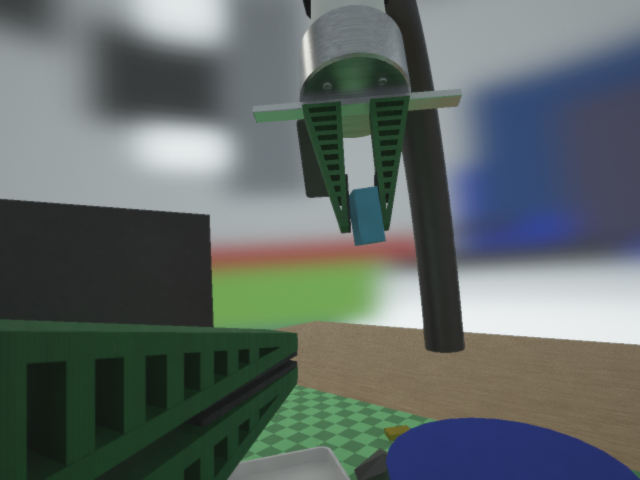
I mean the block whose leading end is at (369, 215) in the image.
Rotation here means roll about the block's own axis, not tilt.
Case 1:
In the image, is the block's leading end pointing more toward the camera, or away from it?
Toward

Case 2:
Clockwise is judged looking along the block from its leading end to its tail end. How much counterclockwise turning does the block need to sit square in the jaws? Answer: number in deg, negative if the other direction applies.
-6

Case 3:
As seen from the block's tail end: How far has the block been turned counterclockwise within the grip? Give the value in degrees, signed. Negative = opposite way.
-6

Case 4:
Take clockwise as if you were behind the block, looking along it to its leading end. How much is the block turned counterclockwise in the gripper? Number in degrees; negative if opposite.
-6
